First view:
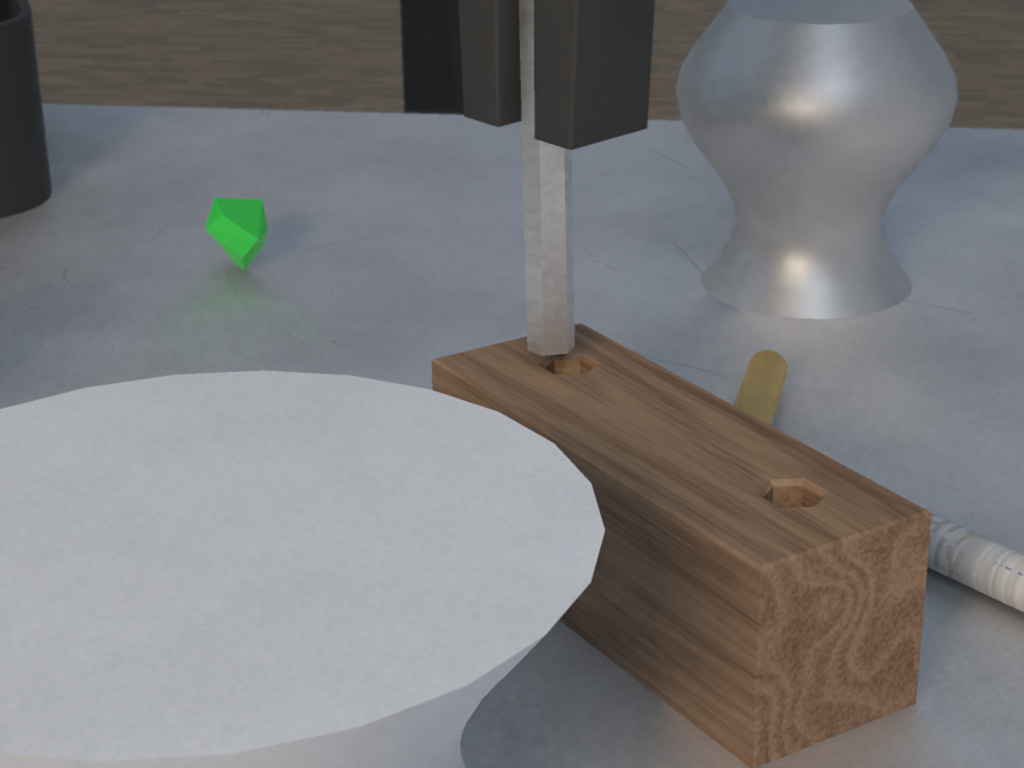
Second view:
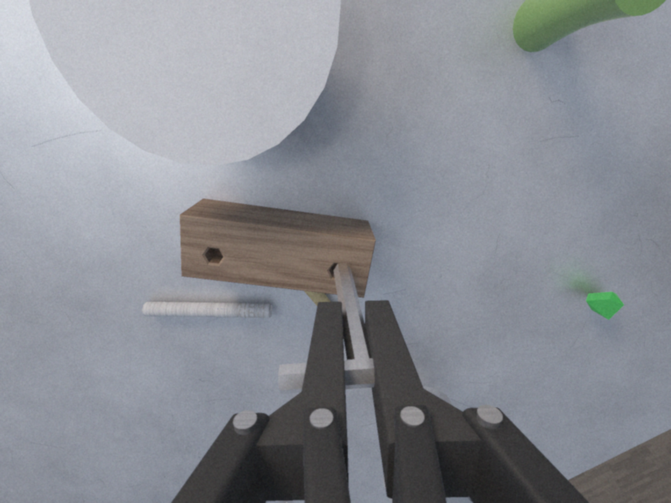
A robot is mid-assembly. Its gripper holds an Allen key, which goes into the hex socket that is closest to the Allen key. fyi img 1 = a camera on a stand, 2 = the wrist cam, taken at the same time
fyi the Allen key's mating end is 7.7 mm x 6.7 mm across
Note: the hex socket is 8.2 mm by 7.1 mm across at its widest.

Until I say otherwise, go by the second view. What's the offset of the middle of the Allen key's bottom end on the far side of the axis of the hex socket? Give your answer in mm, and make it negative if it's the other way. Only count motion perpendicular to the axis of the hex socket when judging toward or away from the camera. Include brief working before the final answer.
The second view: tip at (342, 269), hex socket at (338, 271)
The first view: tip at (551, 350), hex socket at (568, 363)
Let g be the gap along the axis, d the offset away from the second view's camera, and s the offset to the right in the second view
s ≈ 2.0 mm
In the second view it looks -0.8 mm out along the axis: 0.43 g + 0.9 d - 0.01 s = -0.8
In the first view it looks 2.1 mm out along the axis: 0.92 g + 0.28 d + 0.26 s = 2.1
Solving: g = 2.3 mm, d = -2.0 mm
Final answer: -2.0
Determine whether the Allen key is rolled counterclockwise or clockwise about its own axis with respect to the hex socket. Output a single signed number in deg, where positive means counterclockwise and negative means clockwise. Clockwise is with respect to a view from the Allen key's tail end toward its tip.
10
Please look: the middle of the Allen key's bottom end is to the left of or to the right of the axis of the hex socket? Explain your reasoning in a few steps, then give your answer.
Tip at (342, 269), hex socket at (338, 271)
Gap along the axis ≈ 2.3 mm
Pushed straight in, it lands at (342, 267)
Its miss has a component of 4.4 px right
Scale that way ≈ 2.22 px/mm
Offset = 4.4 / 2.22 = 2.0 mm
Final answer: Right
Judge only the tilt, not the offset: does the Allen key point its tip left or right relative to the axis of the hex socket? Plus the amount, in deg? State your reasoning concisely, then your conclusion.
Tip at (342, 269)
50 mm back along its center line: (356, 341)
If it were straight, that would be at (349, 338)
The difference has a component of 7.0 px right
At about 3.25 px/mm, that's 7.0 / 3.25 = 2.2 mm
Its tail end leans asin(2.2 / 50) = 3° that way, so its tip points left
Final answer: 3 deg left
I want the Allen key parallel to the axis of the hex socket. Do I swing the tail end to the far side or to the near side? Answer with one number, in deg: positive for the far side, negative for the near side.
-1
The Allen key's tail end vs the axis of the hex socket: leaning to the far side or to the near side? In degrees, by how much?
1 deg to the far side
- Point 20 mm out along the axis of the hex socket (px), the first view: (568, 244)
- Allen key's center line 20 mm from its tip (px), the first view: (548, 229)
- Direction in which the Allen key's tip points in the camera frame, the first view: [0.03, 0.94, 0.35]
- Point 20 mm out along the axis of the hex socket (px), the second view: (339, 293)
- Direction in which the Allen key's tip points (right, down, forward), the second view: [-0.06, -0.41, 0.91]
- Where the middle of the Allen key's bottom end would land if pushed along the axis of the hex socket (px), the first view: (551, 363)
